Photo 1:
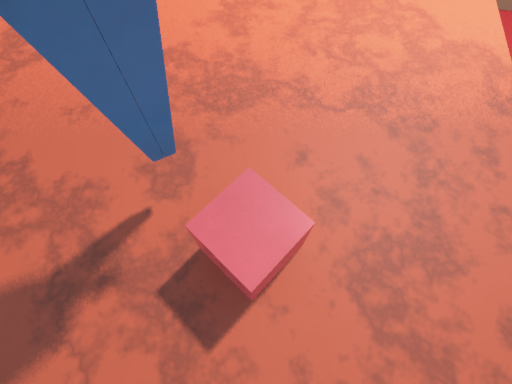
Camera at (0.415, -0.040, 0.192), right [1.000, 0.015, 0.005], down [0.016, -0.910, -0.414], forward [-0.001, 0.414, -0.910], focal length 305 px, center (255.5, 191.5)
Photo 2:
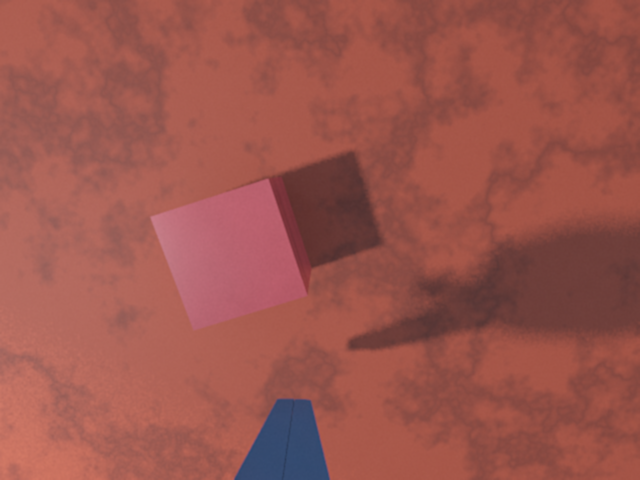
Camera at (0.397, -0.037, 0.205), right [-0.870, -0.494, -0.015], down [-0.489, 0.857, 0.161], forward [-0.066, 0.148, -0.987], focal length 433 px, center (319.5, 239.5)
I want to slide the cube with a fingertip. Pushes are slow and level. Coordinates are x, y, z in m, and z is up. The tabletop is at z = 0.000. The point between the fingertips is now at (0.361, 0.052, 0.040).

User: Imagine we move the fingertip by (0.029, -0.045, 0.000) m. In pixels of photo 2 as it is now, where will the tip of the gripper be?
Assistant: (285, 276)

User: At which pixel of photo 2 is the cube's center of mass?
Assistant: (241, 246)

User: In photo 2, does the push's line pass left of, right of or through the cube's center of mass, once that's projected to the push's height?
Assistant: Right of it

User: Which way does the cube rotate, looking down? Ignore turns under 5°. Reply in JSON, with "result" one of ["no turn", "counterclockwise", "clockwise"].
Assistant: {"result": "counterclockwise"}

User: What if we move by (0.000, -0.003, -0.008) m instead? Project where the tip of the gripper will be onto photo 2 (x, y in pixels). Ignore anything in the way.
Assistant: (299, 387)

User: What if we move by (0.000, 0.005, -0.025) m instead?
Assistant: (293, 383)
